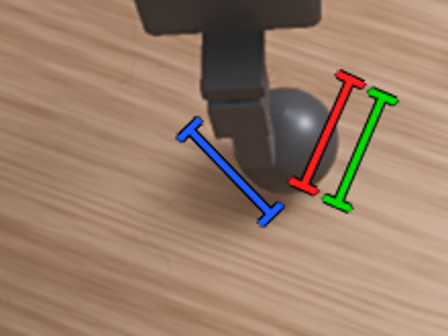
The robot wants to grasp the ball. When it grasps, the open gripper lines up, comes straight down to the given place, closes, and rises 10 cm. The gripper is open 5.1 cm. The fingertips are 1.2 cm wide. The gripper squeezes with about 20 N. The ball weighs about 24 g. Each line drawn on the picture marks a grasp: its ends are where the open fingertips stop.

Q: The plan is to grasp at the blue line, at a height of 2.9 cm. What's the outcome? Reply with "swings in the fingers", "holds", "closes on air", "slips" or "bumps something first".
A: closes on air
